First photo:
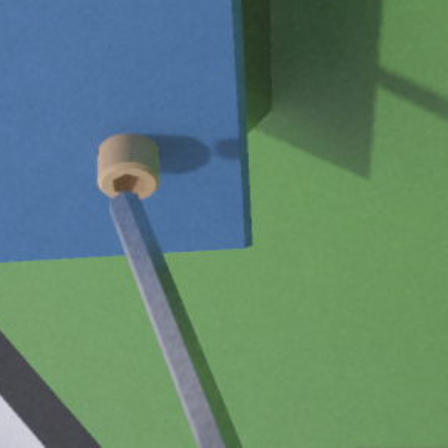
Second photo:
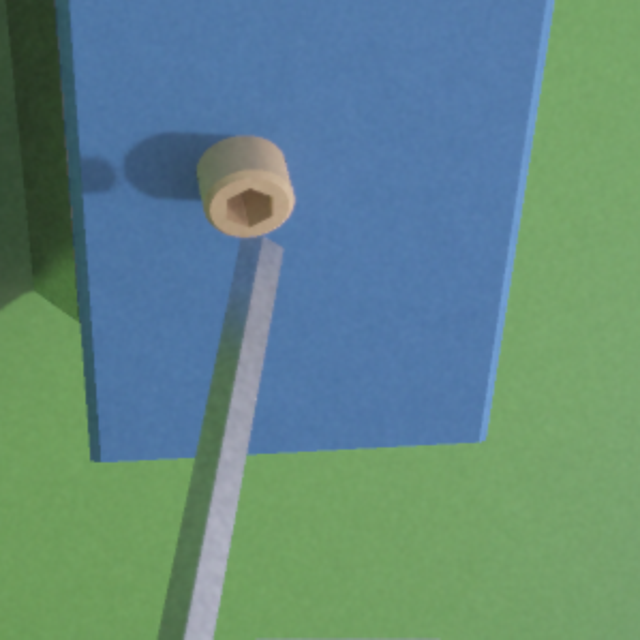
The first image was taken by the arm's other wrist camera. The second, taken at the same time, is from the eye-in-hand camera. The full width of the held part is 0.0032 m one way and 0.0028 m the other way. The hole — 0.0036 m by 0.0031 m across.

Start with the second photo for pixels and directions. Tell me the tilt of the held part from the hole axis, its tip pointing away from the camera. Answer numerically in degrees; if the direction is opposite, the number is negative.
-3.7

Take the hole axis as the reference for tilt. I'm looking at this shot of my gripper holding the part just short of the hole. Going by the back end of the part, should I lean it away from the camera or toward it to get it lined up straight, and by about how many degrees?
Toward the camera, 3.7°

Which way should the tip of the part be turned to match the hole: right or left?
Left

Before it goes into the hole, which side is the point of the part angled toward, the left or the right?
It's angled toward the right.

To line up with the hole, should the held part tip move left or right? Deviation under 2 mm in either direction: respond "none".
none

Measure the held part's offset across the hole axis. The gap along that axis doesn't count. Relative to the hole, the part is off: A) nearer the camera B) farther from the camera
B

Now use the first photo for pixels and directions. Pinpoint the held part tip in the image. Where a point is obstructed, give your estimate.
(123, 201)

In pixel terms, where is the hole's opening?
(128, 184)

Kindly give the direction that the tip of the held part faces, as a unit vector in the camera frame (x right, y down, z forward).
[-0.29, -0.53, 0.80]

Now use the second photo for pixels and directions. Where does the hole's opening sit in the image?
(249, 208)

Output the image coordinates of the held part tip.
(261, 249)

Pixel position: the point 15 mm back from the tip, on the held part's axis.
(223, 445)

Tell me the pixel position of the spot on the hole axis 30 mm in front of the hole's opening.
(341, 614)

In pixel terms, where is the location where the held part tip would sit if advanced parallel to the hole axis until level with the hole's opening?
(254, 220)

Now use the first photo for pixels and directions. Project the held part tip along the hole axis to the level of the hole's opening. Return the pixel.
(123, 177)

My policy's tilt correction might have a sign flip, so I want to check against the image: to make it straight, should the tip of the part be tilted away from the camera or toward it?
The tip should be tilted toward the camera.

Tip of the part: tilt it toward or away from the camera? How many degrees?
Toward, 8.9°

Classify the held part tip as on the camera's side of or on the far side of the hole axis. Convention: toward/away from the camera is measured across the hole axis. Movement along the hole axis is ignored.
Camera's side

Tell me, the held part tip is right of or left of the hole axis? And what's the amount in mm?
0.5 mm left
